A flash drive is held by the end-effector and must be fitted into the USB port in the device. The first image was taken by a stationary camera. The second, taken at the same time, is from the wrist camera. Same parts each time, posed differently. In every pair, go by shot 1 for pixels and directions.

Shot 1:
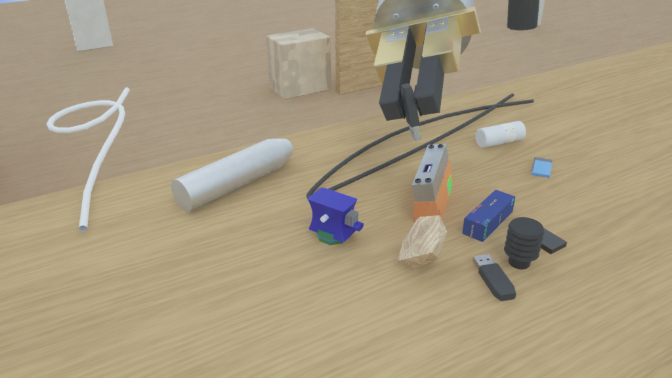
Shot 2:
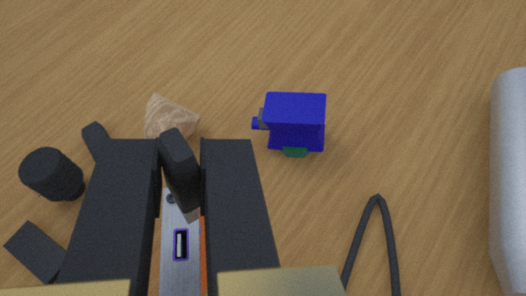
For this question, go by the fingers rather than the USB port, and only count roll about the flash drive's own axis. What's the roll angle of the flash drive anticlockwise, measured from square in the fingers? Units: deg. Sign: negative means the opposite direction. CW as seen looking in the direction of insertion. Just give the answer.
28
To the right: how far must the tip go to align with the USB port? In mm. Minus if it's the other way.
4.7
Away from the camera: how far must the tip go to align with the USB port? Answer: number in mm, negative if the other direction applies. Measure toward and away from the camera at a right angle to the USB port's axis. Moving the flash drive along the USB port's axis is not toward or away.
2.6
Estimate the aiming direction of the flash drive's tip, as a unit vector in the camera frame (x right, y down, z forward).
[0.23, 0.87, 0.44]

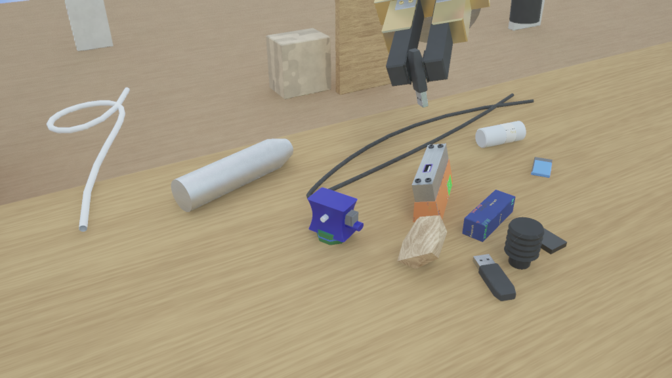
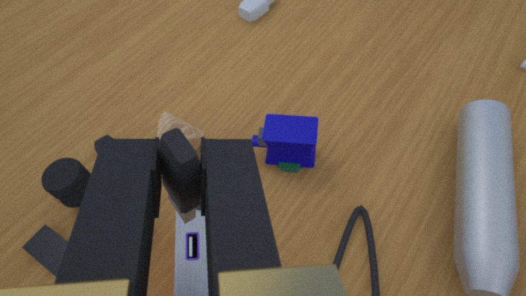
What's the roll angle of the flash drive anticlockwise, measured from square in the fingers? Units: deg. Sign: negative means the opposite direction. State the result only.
31
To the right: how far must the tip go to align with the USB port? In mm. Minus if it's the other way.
-5.0
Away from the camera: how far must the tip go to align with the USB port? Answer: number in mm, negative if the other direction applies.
-2.8
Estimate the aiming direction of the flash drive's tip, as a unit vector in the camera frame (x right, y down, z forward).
[0.22, 0.88, 0.41]

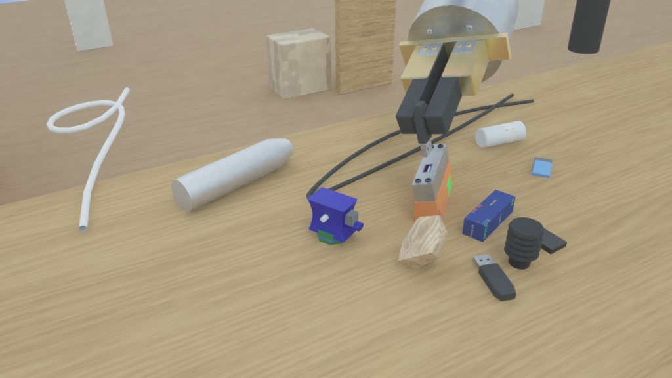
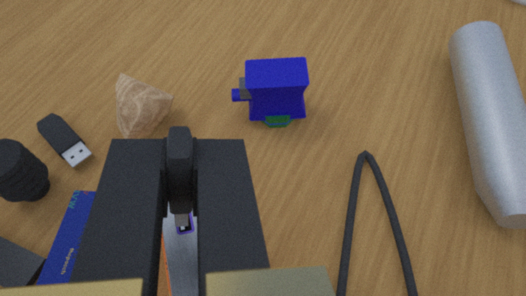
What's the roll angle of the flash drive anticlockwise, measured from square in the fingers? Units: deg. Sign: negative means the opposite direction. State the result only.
0
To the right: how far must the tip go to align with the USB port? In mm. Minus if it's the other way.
-1.7
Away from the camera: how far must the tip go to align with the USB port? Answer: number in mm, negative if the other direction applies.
-2.4
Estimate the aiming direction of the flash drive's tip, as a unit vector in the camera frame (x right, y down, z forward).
[0.21, 0.87, 0.45]

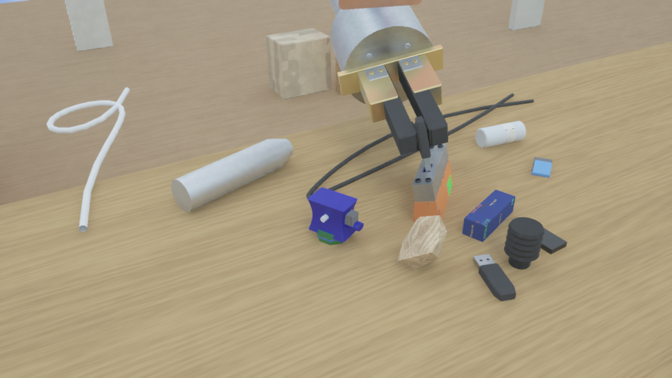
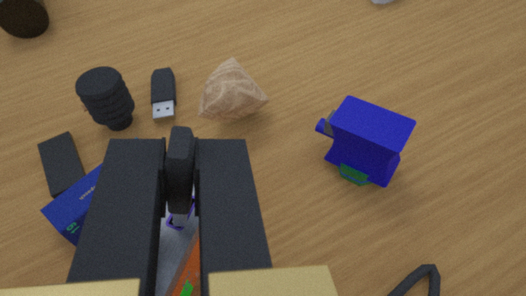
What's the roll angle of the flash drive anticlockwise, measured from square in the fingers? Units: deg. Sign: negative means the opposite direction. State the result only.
-7
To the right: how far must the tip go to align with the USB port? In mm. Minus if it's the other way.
0.0
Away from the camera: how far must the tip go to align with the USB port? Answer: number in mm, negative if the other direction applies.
-0.1
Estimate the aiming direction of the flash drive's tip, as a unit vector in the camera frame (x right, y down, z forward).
[0.23, 0.84, 0.48]
